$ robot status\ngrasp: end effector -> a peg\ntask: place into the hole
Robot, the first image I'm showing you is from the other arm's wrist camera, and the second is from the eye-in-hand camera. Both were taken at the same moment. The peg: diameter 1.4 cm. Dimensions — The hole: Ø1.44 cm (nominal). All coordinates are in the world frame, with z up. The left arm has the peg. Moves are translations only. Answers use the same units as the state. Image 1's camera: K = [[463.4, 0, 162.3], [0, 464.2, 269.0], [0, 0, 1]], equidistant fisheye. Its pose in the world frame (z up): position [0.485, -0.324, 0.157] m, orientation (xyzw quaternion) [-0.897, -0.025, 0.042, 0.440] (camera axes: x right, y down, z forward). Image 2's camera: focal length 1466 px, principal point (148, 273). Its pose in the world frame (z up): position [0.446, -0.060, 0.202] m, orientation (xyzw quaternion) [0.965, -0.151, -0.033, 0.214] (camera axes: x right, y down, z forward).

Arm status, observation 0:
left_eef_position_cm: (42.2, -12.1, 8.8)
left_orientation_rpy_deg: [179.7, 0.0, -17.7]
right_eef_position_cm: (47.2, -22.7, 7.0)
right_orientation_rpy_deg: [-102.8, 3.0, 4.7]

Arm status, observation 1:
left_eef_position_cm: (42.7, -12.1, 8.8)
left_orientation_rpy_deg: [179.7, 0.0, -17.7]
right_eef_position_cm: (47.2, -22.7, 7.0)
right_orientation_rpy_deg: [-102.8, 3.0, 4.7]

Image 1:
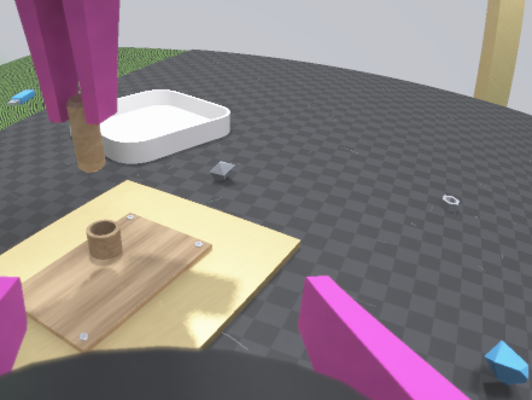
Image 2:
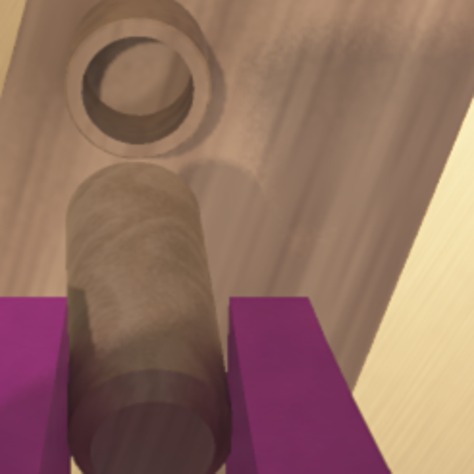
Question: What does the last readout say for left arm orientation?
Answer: [179.7, 0.0, -17.7]
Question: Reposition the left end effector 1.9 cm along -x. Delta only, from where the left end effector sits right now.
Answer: (-1.9, 0.0, 0.0)
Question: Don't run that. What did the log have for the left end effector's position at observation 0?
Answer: (42.2, -12.1, 8.8)
